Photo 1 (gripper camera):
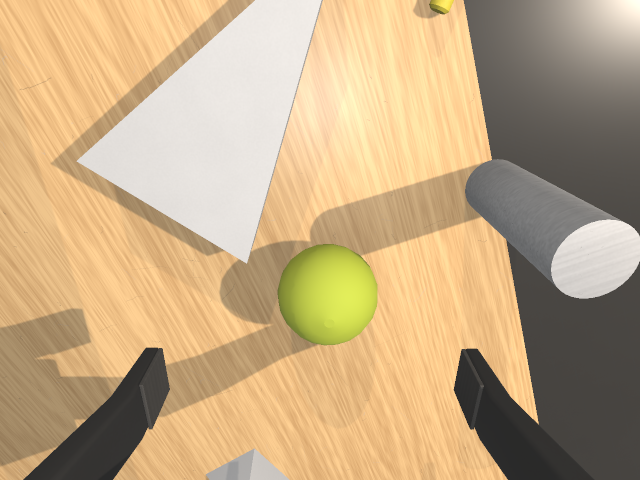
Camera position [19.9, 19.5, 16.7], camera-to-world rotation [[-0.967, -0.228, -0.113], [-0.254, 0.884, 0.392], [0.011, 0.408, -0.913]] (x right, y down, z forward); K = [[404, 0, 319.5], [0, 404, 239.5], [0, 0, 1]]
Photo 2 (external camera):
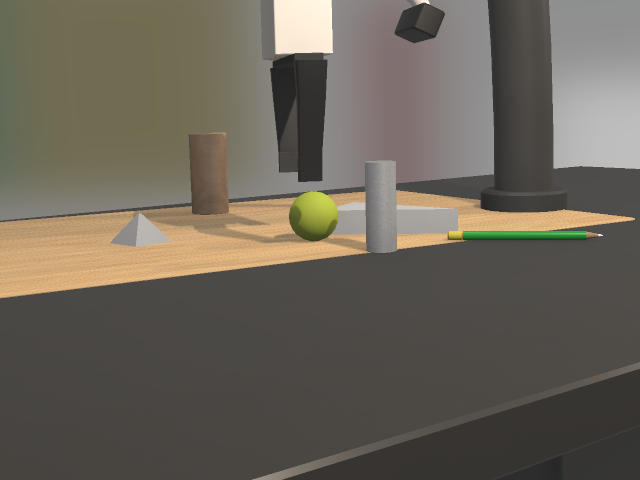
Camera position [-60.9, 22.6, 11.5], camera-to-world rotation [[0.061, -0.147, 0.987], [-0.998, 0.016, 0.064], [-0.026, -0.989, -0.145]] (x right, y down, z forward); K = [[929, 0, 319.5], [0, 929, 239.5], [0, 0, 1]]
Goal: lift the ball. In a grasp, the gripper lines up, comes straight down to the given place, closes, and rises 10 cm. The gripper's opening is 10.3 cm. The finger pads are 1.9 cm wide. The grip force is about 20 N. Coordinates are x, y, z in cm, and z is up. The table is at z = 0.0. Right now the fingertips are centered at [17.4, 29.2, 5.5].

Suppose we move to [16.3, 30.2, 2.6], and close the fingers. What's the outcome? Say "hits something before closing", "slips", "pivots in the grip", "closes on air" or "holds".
slips

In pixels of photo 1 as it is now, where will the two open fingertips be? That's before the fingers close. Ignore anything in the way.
[213, 344] and [451, 345]

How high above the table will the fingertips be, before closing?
2.6 cm
